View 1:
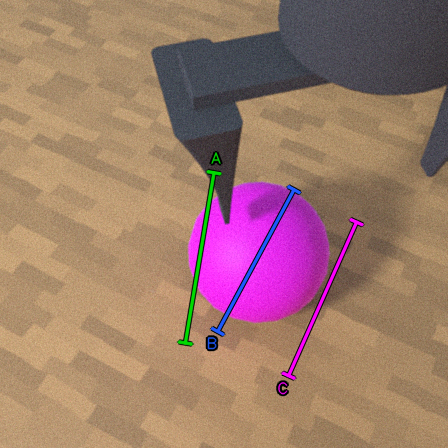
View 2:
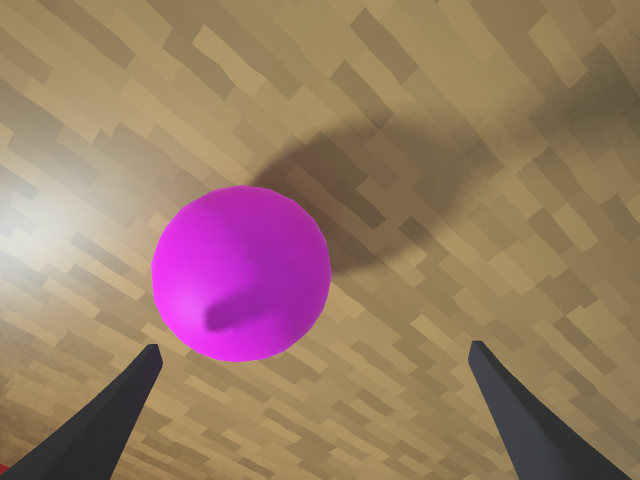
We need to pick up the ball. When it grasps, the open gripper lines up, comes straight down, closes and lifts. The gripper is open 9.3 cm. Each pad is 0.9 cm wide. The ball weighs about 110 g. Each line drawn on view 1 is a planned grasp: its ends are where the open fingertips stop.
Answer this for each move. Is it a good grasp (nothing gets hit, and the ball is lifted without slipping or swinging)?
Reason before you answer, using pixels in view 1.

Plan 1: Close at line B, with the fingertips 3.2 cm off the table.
Open fingertips: [217, 331] and [294, 189]
Way in: clear.
The fingers overlap it by 4.0 cm from their tips.
Width at the pads: 7.1 cm
Once gripped, the pads press on it head-on.
Weight: about 110 g
Center of mass: [258, 251], 0.1 cm horizontally from the middle of where it's gripped
The pads can hold that.
Answer: Yes.
